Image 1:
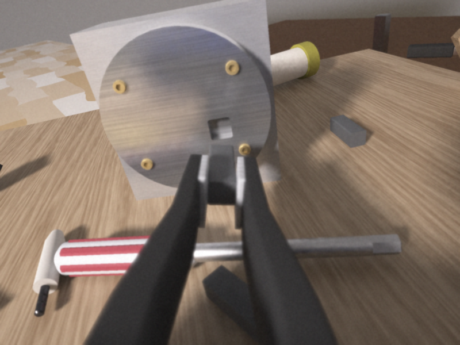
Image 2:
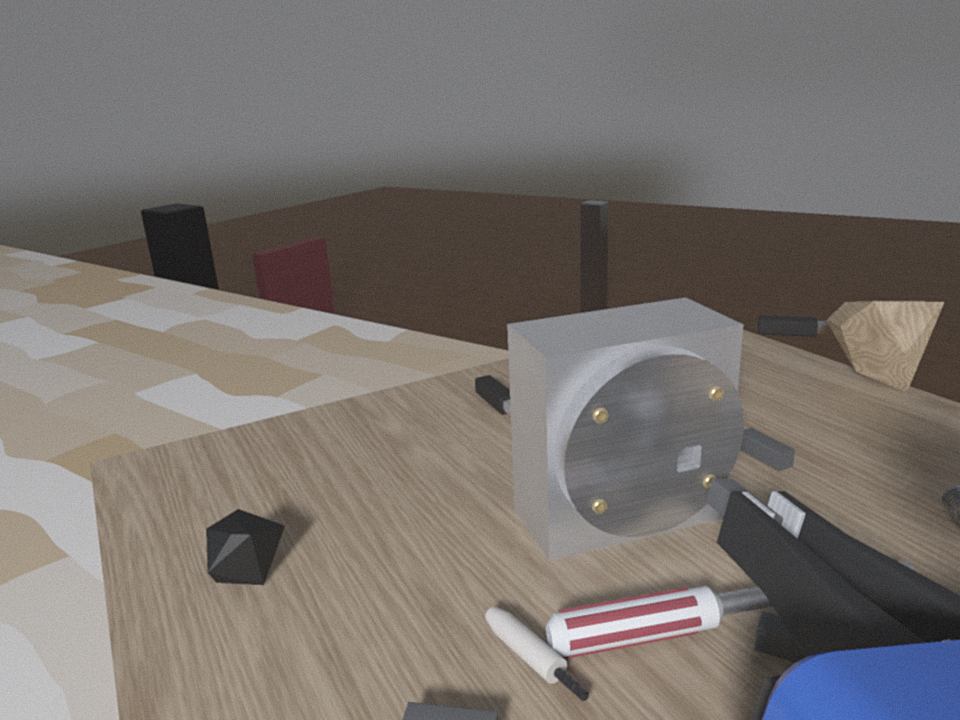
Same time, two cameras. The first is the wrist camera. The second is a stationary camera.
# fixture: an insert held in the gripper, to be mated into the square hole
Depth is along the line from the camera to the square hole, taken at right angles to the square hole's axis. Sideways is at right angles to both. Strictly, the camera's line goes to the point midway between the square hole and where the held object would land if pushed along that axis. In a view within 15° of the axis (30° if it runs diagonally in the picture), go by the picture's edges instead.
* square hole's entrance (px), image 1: (220, 128)
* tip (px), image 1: (221, 155)
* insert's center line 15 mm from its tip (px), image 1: (221, 174)
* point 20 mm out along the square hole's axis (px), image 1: (219, 148)
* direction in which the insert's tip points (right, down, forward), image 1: [-0.03, -0.54, 0.84]
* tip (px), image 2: (719, 490)
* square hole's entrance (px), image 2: (689, 458)
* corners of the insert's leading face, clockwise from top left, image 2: (712, 479), (733, 478), (727, 502), (705, 502)
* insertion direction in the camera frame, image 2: [-0.30, -0.34, 0.89]
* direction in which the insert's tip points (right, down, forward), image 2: [-0.32, -0.34, 0.88]
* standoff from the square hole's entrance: 20.7 mm
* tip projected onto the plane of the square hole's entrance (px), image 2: (689, 465)
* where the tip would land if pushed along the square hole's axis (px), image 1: (221, 134)
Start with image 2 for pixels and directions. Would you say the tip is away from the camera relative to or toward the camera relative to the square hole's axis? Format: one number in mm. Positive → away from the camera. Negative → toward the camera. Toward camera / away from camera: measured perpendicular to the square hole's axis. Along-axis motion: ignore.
2.3
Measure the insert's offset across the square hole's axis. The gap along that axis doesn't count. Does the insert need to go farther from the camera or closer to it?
Closer to the camera, by 2.3 mm.
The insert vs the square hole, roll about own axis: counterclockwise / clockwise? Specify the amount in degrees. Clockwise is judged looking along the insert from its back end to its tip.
12° clockwise
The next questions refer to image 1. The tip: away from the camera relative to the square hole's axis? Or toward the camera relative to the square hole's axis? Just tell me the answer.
away
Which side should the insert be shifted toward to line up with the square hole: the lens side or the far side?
the lens side
